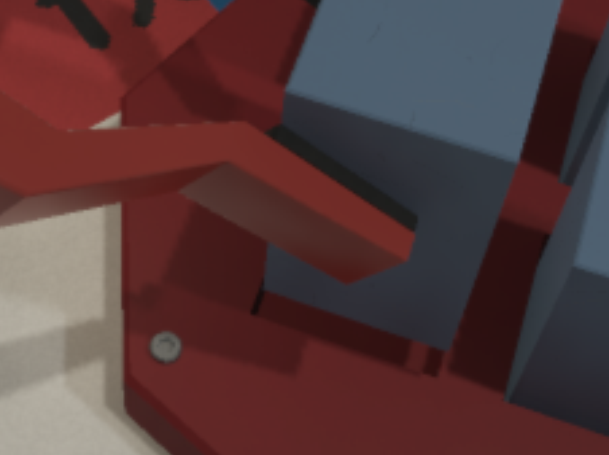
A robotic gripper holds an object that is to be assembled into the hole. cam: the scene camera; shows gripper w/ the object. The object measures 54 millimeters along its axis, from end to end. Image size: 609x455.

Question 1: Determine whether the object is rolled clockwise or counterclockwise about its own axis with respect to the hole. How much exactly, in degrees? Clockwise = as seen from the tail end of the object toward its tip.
0°
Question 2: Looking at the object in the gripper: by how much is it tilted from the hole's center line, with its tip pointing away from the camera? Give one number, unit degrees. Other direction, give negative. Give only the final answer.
0
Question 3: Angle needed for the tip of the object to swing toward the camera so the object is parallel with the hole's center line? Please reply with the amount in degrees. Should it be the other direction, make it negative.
0
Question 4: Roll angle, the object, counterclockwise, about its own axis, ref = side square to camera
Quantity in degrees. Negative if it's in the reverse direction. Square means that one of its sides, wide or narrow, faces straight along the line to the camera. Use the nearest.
-4
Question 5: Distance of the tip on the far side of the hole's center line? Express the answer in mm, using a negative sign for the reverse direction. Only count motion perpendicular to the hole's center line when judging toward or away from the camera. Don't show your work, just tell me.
-1.9
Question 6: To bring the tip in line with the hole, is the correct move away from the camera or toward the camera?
Away
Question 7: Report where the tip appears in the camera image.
x=380, y=240
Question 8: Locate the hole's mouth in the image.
x=369, y=262
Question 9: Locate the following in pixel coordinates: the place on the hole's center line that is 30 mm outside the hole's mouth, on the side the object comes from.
x=392, y=165
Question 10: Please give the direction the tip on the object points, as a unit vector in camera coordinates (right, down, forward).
[-0.02, 0.60, 0.80]
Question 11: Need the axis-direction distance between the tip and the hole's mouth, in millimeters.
11.2 mm
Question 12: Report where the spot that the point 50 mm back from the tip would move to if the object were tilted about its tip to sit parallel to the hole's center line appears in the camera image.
x=426, y=50
